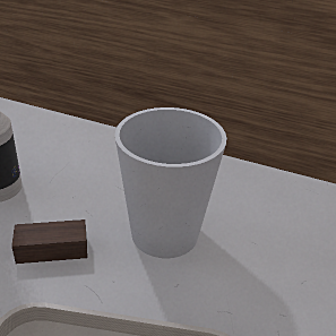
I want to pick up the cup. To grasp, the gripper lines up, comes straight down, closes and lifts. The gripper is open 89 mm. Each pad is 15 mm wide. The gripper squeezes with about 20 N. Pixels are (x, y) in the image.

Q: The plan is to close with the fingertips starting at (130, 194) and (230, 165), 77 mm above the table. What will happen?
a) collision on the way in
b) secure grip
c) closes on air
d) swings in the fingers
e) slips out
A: b
